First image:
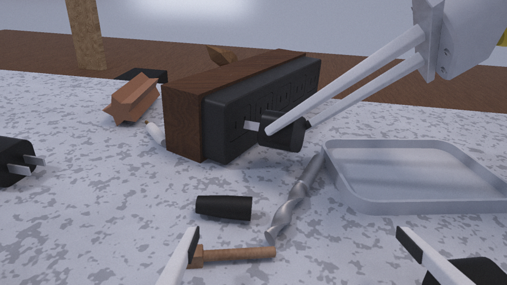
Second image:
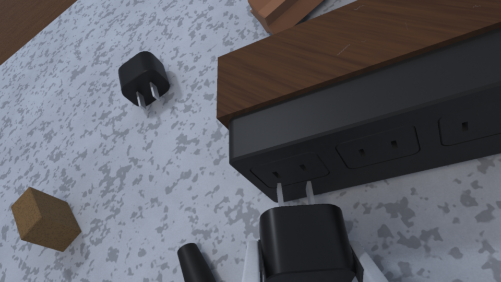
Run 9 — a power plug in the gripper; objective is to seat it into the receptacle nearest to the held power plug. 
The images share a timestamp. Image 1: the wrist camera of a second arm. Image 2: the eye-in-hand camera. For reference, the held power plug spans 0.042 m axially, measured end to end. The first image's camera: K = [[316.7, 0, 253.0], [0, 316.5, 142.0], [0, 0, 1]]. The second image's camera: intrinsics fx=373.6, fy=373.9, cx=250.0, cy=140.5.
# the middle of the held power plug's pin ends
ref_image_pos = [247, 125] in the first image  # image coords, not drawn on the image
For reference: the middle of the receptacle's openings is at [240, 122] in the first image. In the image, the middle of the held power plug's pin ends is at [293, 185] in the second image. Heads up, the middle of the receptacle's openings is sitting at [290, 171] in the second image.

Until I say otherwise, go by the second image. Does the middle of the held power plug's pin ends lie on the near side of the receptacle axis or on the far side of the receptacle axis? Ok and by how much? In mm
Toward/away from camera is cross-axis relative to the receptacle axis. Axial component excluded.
0 mm
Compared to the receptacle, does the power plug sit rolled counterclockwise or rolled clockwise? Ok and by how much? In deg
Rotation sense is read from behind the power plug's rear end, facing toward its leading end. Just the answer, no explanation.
Clockwise, 27 degrees
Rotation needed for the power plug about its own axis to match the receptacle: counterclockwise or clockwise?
Counterclockwise
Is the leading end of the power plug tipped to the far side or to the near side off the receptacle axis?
Far side
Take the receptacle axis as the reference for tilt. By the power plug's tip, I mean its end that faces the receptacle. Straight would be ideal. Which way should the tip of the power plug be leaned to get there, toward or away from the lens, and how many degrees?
Toward the lens, 5°
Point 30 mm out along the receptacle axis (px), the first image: [274, 132]
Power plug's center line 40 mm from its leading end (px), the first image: [296, 134]
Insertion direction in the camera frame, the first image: [-0.85, -0.28, 0.44]
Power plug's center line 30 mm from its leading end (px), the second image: [304, 252]
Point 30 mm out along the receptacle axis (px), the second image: [297, 238]
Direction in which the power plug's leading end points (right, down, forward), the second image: [-0.07, -0.78, 0.62]
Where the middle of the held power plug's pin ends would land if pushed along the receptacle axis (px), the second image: [291, 171]
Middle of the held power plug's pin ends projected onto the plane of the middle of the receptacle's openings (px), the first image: [240, 123]
